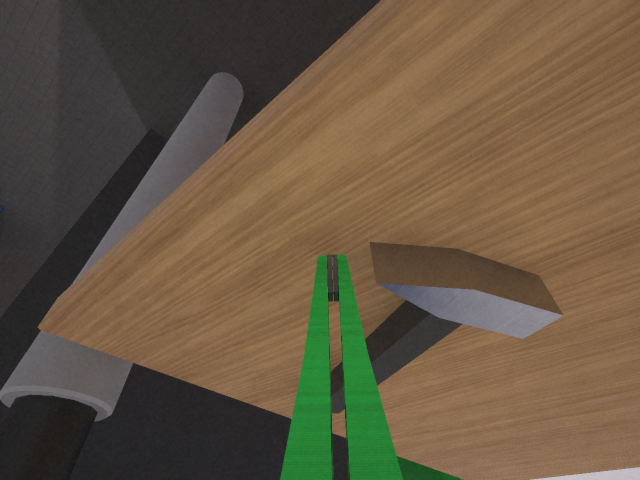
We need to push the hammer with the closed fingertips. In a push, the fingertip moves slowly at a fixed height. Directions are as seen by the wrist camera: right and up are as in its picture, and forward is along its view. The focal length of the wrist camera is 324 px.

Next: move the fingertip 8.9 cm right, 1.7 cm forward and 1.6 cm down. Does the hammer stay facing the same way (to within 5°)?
No

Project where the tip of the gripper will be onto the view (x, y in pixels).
(489, 285)

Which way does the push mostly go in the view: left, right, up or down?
right

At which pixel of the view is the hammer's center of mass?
(460, 300)

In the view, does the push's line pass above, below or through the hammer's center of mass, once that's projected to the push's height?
Above it
